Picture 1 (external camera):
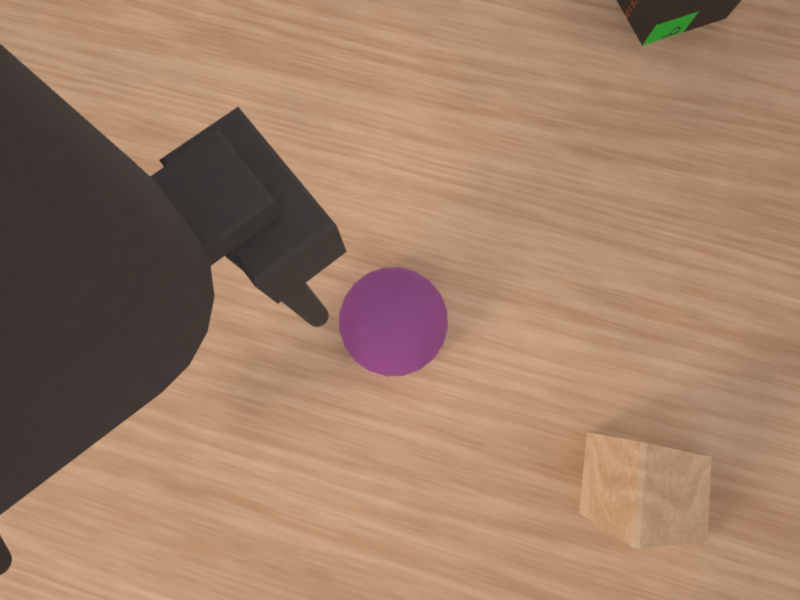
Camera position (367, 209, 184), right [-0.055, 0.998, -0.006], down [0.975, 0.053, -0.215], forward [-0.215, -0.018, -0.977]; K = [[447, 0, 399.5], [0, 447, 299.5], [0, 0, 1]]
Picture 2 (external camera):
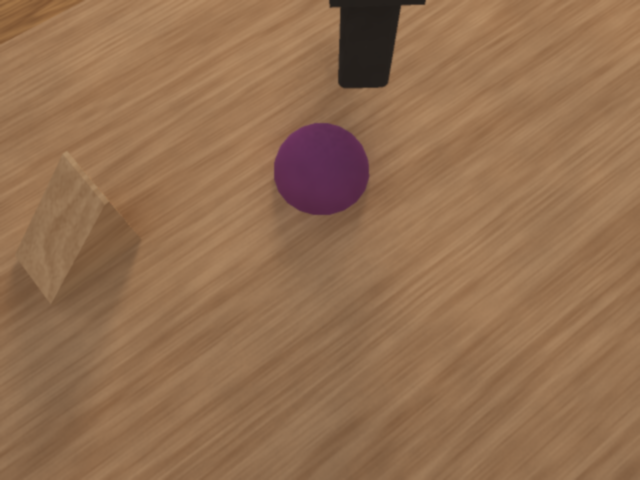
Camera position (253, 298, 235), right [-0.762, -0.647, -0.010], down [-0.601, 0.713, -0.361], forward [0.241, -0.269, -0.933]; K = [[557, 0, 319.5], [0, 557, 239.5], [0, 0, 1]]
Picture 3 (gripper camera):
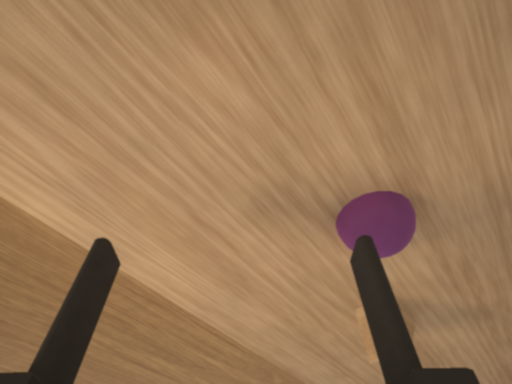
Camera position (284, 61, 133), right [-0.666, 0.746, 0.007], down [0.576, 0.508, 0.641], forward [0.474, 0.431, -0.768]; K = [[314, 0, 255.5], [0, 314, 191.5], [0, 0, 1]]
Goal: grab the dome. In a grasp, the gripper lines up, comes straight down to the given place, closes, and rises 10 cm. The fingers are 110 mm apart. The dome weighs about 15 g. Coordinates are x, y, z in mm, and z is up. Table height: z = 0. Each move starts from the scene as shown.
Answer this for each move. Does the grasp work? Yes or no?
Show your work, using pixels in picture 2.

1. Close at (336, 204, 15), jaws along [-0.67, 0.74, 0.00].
Open fingertips: (316, 56) and (324, 272)
Their height above the table: 15 mm
Way in: clear.
The fingers overlap it by 7 mm from their tips.
They meet a corner or a slope.
That's too steep for friction to hold.
Answer: No

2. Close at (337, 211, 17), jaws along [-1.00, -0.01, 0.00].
Open fingertips: (217, 97) and (408, 236)
Their height above the table: 17 mm
Way in: clear.
The fingers overlap it by 6 mm from their tips.
They meet a corner or a slope.
That's too steep for friction to hold.
Answer: No
